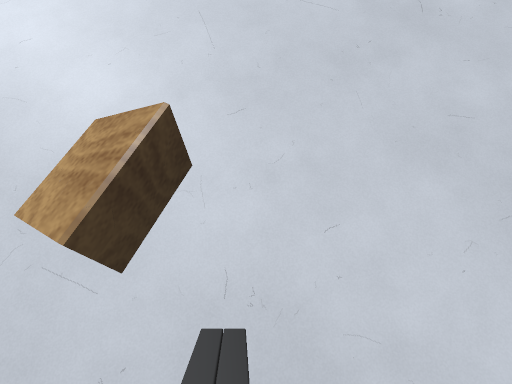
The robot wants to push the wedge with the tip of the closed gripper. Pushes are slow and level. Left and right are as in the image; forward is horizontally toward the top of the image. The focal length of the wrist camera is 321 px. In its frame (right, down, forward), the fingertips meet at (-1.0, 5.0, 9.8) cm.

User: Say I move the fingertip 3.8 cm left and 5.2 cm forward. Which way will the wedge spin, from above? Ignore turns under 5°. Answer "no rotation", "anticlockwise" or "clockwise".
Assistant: no rotation
